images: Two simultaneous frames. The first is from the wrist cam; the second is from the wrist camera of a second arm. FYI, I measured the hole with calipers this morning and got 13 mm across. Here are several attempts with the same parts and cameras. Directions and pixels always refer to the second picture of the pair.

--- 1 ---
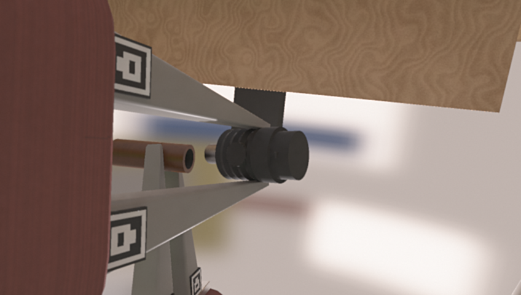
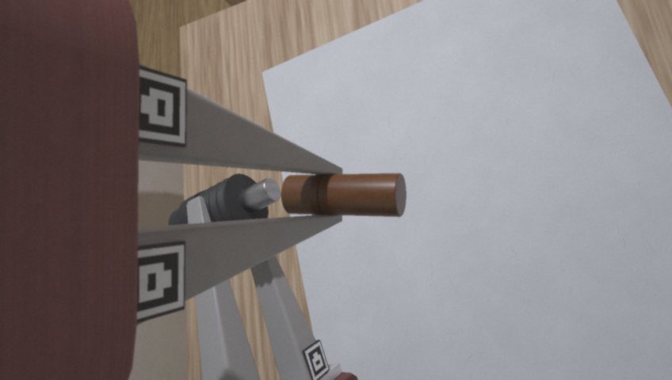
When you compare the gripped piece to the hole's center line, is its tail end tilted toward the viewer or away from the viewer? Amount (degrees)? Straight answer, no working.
away, 4°
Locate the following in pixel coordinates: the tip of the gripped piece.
[273, 189]
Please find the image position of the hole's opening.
[291, 194]
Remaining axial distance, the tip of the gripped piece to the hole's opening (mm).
12.7 mm

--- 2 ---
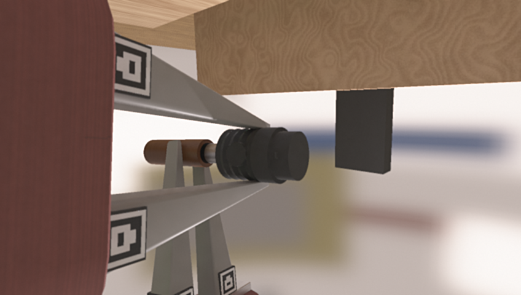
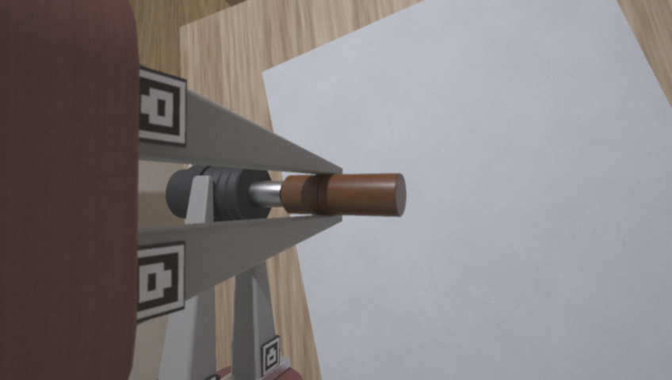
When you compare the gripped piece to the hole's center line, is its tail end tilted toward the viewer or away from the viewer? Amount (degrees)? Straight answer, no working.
0°
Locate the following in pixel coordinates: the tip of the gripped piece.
[286, 194]
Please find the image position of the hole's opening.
[291, 194]
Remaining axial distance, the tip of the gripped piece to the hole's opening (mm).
2.8 mm

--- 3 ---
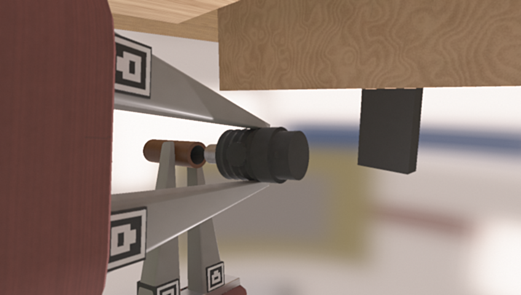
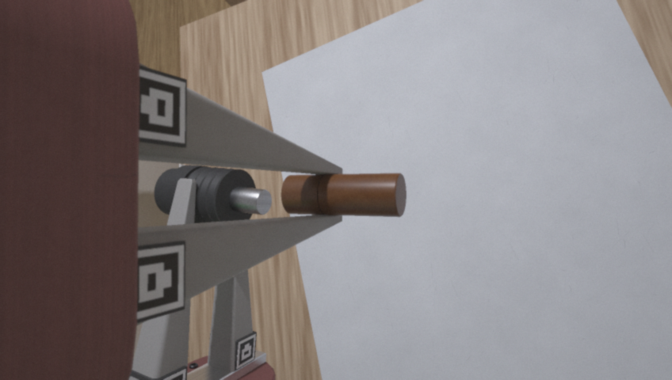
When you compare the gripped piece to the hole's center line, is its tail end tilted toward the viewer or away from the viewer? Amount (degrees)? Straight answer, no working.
away, 3°
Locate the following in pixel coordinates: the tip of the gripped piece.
[264, 202]
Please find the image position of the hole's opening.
[291, 194]
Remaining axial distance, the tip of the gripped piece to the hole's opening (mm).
15.8 mm

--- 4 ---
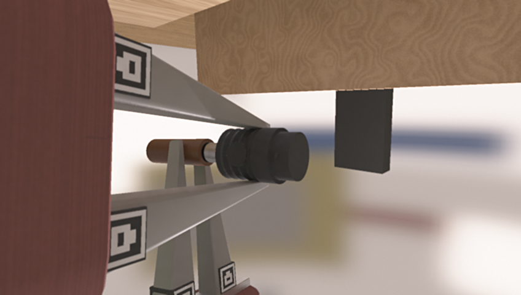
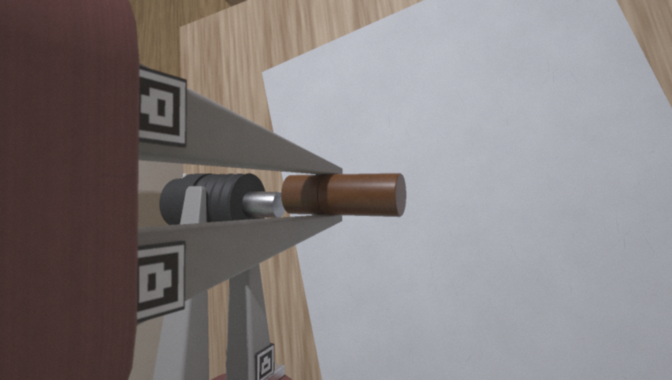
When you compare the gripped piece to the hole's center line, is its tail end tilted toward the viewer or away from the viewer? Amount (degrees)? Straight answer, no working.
toward, 1°
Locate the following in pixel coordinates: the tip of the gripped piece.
[279, 204]
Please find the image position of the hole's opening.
[291, 194]
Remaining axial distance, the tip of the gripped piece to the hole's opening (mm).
6.4 mm

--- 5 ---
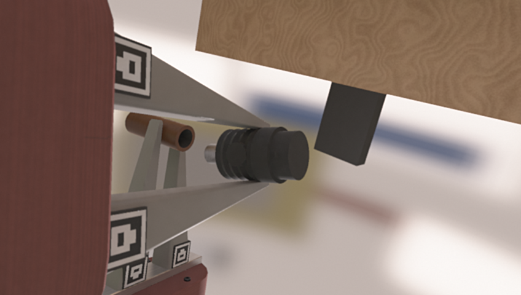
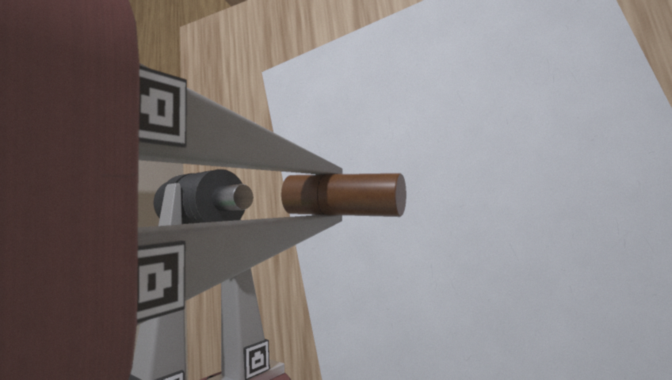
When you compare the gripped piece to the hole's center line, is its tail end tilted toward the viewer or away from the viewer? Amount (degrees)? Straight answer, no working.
away, 15°
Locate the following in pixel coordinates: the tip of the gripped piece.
[243, 196]
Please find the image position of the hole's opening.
[291, 194]
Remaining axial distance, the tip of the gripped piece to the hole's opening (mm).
23.7 mm

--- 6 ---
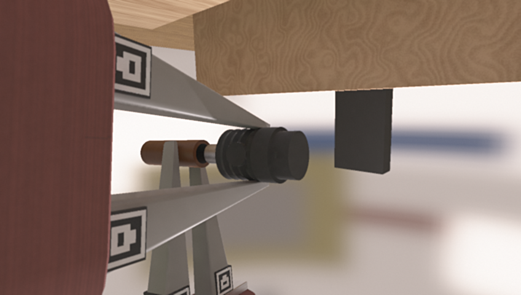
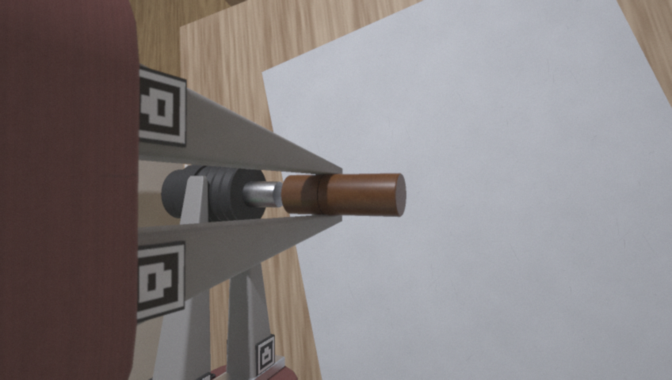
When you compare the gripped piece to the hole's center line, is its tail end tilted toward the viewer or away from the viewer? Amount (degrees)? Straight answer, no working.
0°
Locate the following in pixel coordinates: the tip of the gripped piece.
[279, 194]
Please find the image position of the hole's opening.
[291, 194]
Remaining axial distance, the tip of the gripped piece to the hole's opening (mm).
6.2 mm
